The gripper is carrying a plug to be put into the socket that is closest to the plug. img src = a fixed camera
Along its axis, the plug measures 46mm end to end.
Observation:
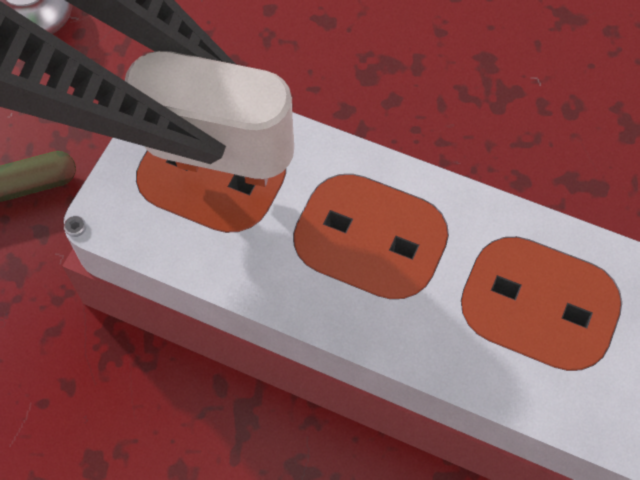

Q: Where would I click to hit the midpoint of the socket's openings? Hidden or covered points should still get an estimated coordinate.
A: (211,171)
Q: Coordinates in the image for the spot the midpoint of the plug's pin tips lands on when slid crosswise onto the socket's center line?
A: (209,162)
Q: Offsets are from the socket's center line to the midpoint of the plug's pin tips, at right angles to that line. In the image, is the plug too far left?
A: No
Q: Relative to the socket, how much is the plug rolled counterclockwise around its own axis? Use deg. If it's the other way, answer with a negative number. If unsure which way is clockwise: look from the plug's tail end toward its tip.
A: +10
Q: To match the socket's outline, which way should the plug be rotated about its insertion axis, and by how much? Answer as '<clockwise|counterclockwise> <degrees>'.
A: clockwise 10
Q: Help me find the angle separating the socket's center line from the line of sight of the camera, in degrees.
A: 31
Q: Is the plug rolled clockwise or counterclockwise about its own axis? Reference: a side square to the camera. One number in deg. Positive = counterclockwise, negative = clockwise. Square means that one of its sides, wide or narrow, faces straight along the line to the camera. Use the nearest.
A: -26
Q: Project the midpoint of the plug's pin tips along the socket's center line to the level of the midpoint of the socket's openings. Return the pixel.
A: (225,182)
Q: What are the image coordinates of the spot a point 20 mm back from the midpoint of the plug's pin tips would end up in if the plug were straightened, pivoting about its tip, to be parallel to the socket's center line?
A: (216,138)
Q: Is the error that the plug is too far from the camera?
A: No
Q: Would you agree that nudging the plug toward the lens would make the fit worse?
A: Yes
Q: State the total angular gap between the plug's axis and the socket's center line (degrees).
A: 0
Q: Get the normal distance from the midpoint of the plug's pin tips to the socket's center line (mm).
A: 6
